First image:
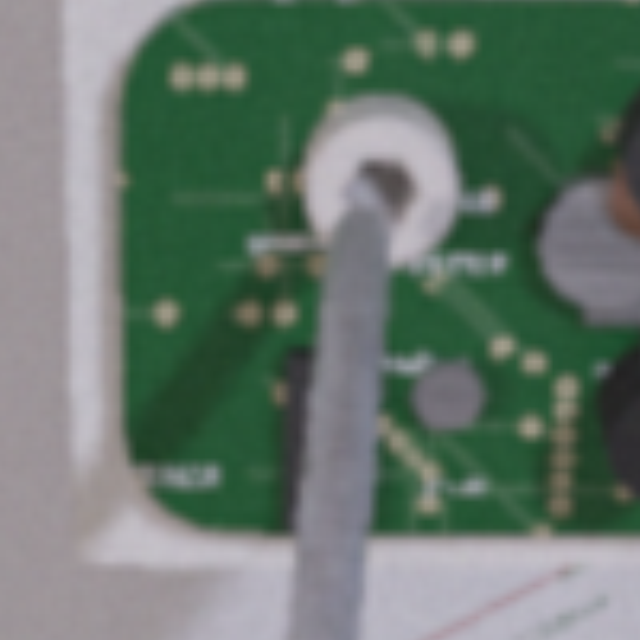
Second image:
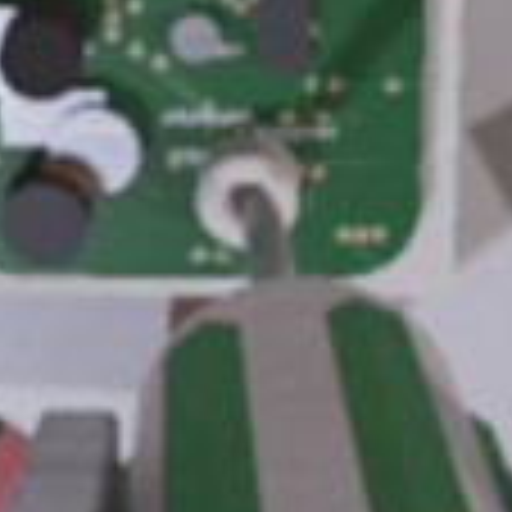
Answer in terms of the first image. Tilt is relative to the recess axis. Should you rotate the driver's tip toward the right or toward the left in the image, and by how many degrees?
Toward the left, 5°
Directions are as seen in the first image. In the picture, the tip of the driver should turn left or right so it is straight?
left
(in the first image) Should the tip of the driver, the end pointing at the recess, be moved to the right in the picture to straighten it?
No
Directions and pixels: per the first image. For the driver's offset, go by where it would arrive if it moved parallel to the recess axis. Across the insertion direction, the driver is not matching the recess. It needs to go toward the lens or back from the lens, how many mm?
Toward the lens, 0.7 mm.
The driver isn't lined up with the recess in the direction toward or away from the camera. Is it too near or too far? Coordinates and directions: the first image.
Too far
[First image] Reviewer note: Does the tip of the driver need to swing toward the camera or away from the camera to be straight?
The tip needs to swing 10° away from the camera.
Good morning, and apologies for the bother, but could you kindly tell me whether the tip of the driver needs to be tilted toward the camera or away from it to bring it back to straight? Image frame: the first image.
Away
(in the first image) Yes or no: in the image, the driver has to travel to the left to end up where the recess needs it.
No
